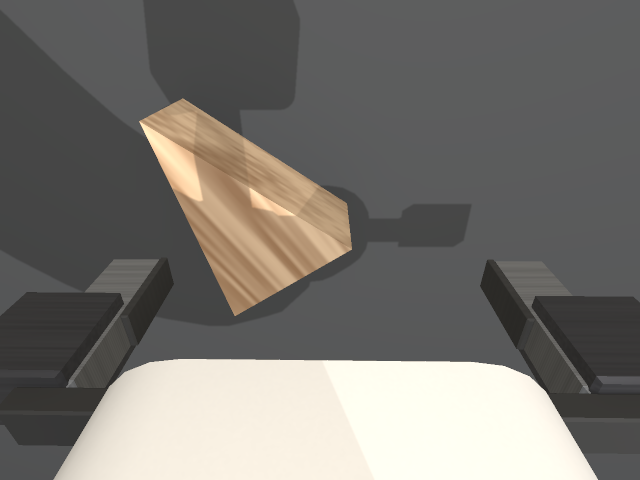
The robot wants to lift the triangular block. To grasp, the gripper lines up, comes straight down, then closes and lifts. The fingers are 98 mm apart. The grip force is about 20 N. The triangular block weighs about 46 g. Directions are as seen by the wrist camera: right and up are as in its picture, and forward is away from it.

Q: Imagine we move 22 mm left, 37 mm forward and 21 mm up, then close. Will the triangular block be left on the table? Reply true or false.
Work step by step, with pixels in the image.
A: Open fingertips: (155, 213) and (390, 214)
Their height above the table: 11 mm
Way in: clear.
The fingers overlap it by 27 mm from their tips.
Width at the pads: 53 mm
Once gripped, the pads press on it about 5° from head-on.
Weight: about 46 g
Center of mass: (256, 214), 13 mm horizontally from the middle of where it's gripped
The pads can hold that.
Answer: false

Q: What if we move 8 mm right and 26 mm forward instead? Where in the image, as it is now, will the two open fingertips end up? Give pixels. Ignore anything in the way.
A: (218, 265) and (473, 266)

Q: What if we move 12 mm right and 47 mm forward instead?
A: (240, 261) and (462, 263)
